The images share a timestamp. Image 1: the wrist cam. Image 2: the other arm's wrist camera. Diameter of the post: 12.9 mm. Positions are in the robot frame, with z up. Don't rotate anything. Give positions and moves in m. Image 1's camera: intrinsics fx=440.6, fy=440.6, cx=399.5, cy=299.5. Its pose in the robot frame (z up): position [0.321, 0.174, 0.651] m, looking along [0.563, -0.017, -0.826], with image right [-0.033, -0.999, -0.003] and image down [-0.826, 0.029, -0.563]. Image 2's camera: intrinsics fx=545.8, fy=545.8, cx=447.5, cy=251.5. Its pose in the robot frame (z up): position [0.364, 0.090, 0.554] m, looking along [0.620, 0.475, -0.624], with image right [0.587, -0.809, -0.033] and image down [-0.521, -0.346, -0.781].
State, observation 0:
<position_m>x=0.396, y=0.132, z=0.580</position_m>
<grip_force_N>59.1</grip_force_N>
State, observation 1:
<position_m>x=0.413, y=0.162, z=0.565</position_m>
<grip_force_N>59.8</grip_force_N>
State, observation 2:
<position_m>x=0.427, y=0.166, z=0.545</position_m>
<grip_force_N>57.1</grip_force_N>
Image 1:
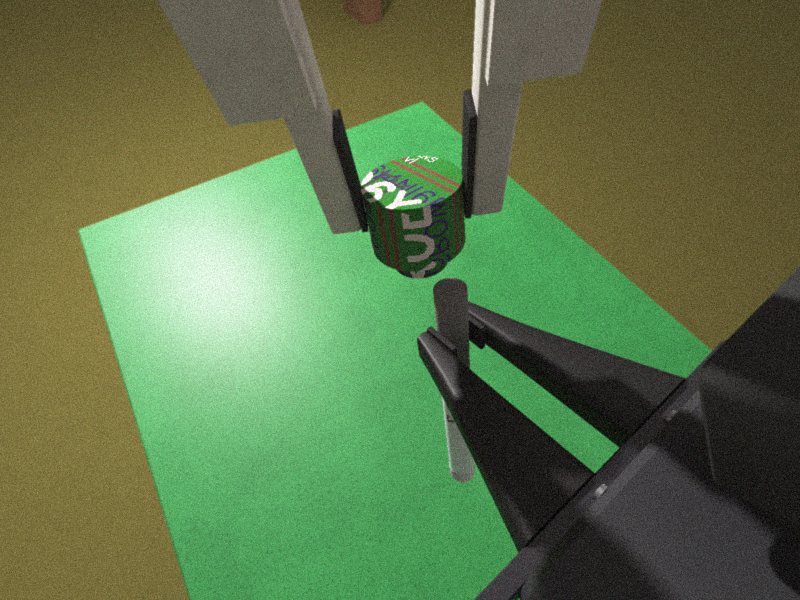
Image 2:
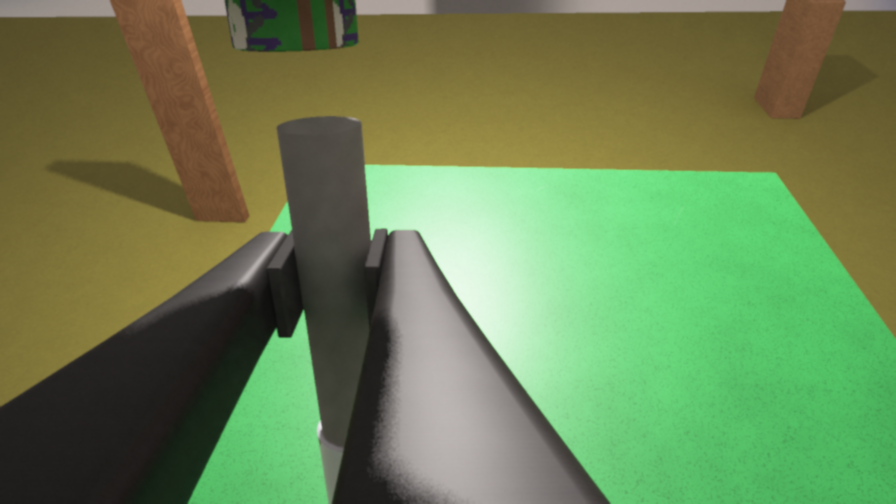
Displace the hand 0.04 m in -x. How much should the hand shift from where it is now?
x=-0.040, y=0.000, z=0.000
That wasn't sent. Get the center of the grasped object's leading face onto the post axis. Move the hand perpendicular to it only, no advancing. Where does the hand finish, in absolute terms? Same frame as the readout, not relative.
x=0.422, y=0.157, z=0.547
